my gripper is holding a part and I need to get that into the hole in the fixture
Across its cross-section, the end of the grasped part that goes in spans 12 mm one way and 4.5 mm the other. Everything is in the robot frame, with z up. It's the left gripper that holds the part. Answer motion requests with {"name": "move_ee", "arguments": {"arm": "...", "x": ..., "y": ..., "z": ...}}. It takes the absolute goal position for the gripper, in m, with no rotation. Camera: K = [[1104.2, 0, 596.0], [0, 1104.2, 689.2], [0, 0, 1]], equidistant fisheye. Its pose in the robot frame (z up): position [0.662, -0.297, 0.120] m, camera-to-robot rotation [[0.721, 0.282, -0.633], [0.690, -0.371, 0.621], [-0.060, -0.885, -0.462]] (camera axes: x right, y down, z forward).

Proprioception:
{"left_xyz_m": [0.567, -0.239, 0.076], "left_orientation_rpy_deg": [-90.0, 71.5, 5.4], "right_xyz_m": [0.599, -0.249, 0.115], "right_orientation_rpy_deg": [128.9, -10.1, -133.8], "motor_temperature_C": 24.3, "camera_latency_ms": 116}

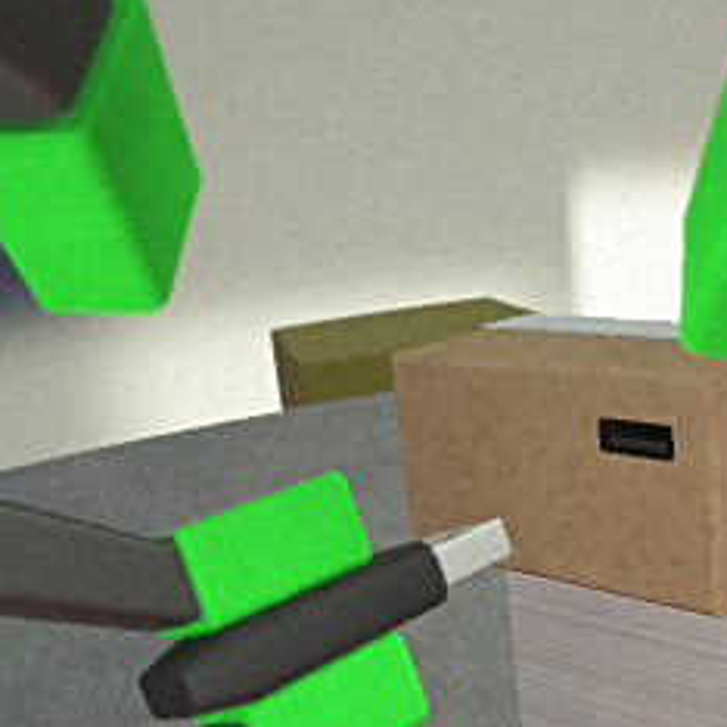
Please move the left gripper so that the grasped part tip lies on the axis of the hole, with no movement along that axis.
{"name": "move_ee", "arguments": {"arm": "left", "x": 0.567, "y": -0.239, "z": 0.080}}
